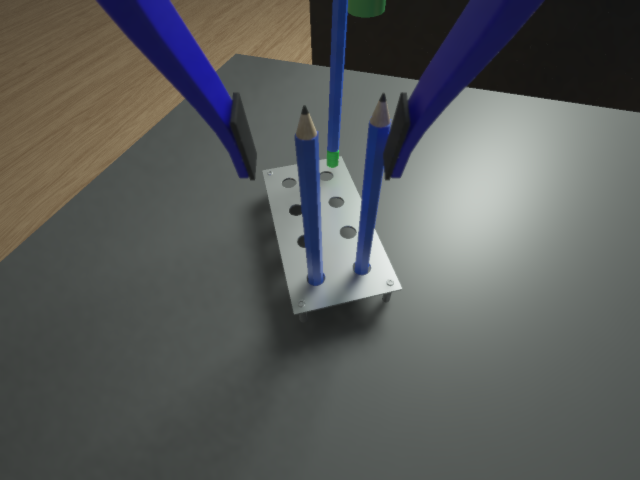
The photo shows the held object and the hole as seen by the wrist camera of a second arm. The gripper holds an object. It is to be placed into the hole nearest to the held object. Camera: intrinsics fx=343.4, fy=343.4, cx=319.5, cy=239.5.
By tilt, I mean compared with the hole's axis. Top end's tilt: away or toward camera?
away

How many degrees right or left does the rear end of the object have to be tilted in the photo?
2.6° left.

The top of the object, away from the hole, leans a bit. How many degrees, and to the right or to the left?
2.6° to the right

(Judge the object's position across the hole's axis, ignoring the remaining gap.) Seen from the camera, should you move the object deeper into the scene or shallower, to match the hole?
Shallower

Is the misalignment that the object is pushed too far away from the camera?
Yes

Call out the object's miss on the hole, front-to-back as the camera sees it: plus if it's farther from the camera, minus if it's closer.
+6.6 mm

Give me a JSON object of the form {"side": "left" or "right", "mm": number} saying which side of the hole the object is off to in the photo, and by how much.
{"side": "right", "mm": 5.0}

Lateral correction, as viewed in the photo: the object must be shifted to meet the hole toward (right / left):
Left
